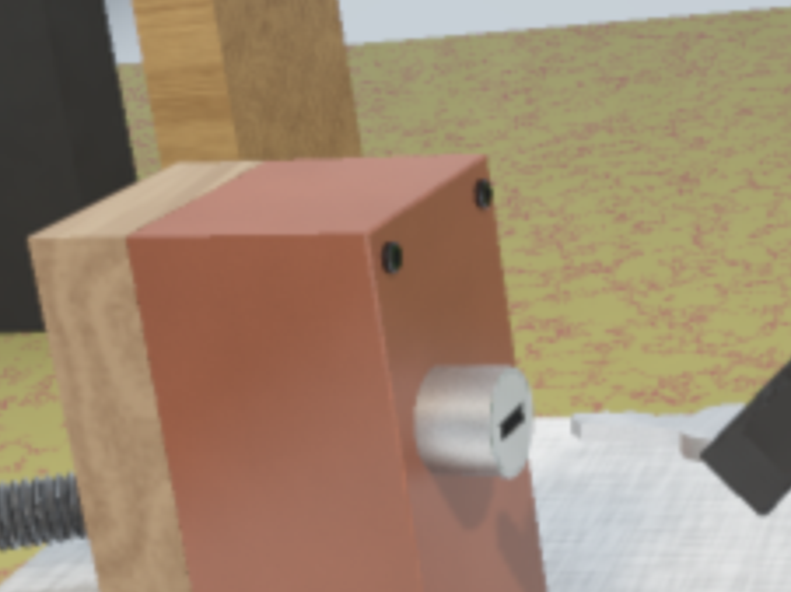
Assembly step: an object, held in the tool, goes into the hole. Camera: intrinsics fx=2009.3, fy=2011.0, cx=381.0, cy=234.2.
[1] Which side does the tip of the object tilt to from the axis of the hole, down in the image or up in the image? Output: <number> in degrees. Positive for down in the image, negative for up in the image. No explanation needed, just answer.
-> -1
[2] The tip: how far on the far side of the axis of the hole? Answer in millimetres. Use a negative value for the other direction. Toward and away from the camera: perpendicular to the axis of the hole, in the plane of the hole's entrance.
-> 1.2
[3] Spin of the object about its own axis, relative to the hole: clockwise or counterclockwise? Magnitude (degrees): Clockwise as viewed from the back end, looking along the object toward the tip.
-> Unclear from this view: probably between 25° clockwise and 3° counterclockwise. I'd look again from closer, or from another side.
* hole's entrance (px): x=511, y=422
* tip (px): x=573, y=423
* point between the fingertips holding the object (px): x=770, y=450
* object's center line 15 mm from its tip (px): x=666, y=429
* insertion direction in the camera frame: [-0.89, 0.01, 0.46]
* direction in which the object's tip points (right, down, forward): [-0.89, -0.01, 0.46]
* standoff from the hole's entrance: 9.8 mm
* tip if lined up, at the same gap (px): x=570, y=424
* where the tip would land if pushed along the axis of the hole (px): x=515, y=421
